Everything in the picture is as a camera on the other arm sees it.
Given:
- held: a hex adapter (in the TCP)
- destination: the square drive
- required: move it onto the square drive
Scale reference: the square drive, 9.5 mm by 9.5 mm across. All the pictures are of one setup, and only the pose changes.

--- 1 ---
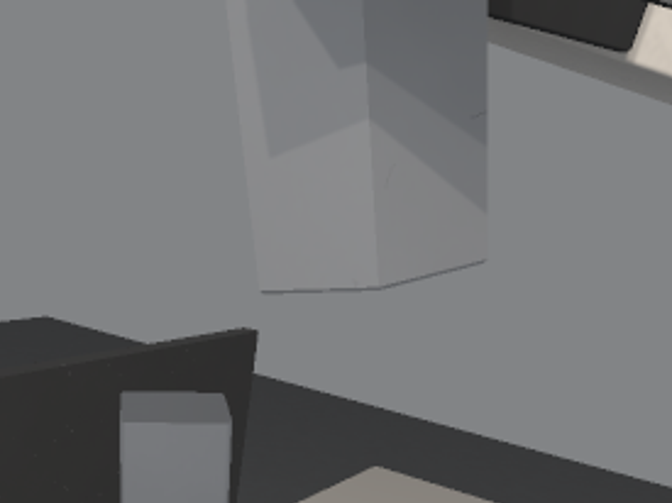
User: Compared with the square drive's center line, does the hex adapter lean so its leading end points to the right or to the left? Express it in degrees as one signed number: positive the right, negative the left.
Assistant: 10

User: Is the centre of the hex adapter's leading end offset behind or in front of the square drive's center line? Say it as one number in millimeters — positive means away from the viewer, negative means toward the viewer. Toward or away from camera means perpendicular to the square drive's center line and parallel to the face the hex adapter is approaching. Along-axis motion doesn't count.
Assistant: -3.2

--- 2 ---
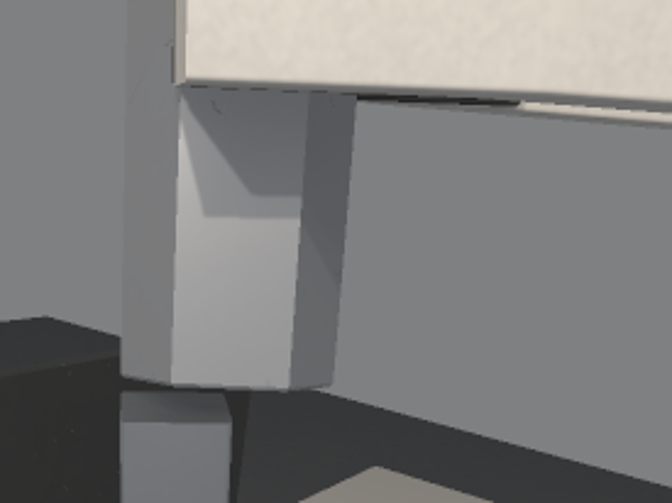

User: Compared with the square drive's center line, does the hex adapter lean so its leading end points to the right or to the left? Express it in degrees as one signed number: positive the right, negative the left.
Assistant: -1

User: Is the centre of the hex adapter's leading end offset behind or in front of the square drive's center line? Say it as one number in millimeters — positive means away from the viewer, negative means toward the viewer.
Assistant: 2.4

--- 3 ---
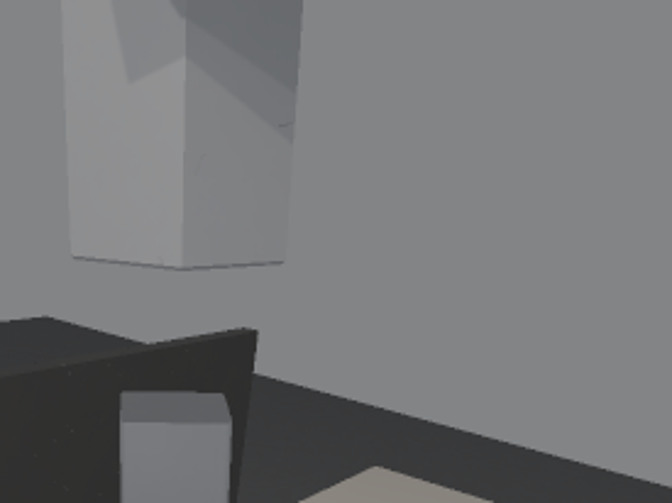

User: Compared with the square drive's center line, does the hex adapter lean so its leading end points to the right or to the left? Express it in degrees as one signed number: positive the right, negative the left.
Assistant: 0

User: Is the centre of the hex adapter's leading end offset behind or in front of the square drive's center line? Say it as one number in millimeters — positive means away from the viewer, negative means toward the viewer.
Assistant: 0.0

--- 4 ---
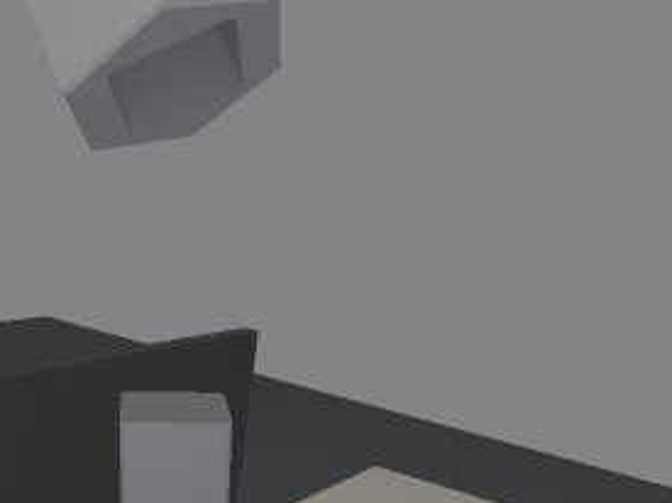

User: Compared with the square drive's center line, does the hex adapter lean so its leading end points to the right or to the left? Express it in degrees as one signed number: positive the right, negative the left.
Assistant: 22

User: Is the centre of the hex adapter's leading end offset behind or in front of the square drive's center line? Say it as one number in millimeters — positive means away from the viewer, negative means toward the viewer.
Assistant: -0.1

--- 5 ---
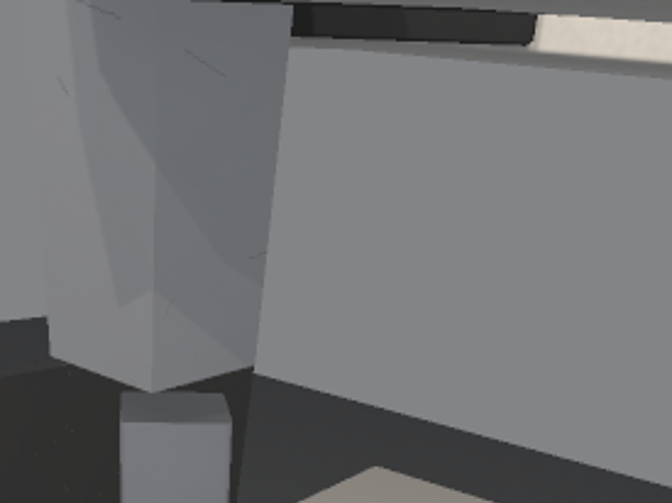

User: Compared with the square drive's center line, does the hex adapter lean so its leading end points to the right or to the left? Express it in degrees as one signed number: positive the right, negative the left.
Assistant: -1

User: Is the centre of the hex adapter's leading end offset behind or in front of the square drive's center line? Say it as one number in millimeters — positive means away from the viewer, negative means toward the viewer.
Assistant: 0.0

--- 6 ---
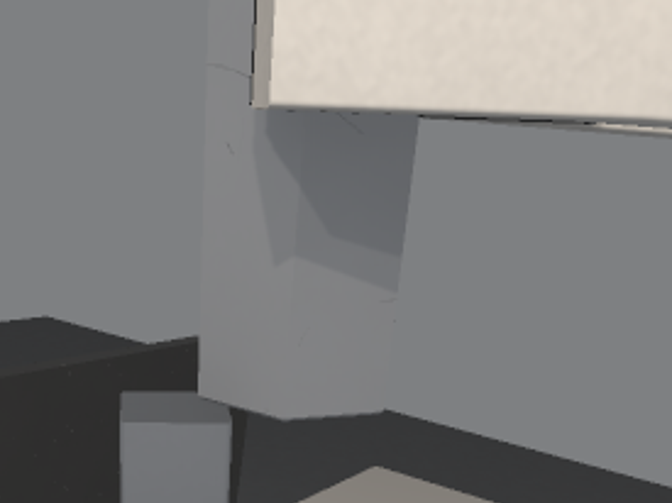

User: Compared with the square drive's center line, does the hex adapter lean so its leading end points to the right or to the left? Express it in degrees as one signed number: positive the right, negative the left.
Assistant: 0

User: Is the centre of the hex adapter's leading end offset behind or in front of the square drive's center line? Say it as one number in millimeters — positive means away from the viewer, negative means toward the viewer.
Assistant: 5.8

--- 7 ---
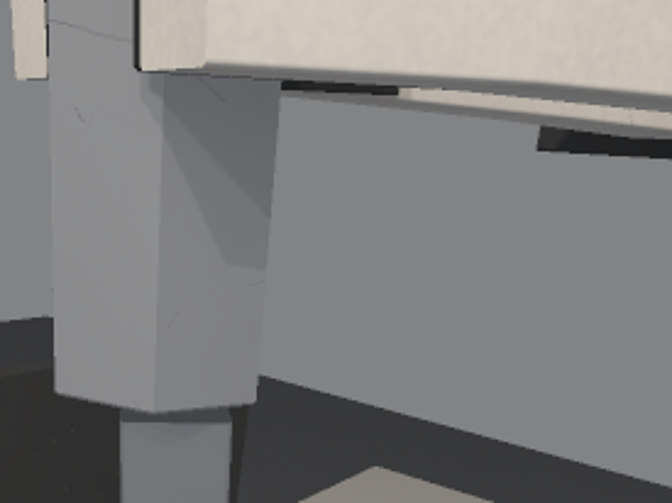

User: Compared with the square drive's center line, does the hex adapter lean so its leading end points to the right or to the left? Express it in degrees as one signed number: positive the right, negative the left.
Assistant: -1

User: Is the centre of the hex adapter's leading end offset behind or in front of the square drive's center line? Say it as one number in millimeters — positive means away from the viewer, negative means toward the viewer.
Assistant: -0.1

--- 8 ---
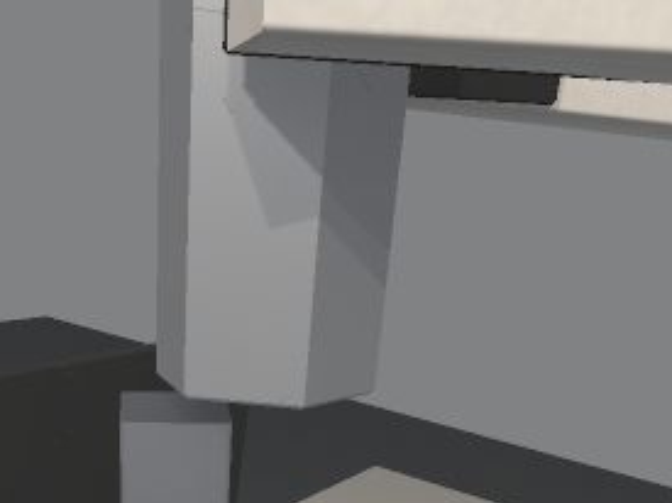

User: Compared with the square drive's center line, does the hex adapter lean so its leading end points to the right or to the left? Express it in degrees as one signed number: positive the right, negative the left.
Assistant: 0

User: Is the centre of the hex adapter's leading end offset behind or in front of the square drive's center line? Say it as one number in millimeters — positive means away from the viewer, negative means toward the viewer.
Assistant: -1.0
